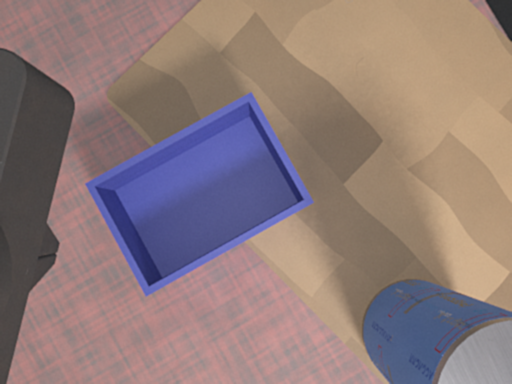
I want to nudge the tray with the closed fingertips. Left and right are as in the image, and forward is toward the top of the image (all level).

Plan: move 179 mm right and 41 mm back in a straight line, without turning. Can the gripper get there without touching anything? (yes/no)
no
